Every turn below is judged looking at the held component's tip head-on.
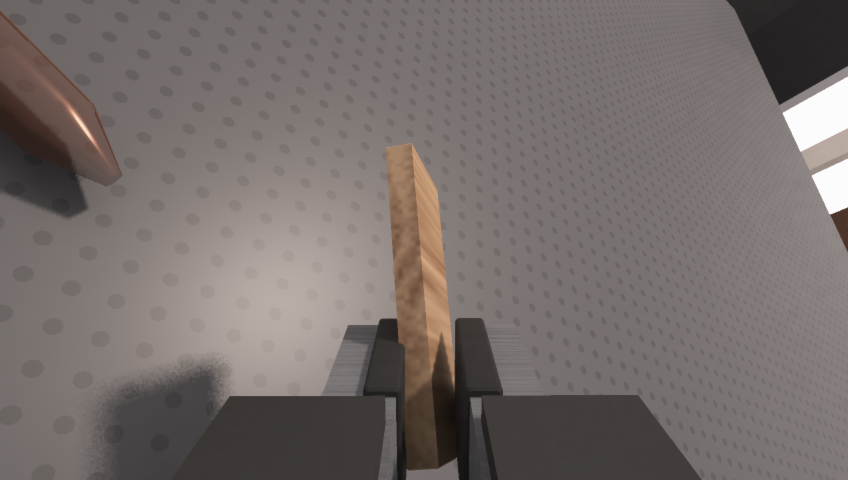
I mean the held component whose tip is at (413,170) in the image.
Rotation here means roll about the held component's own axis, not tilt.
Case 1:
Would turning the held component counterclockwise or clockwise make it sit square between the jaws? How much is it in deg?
counterclockwise, 13°
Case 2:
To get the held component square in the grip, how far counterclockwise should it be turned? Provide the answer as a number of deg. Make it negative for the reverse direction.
13
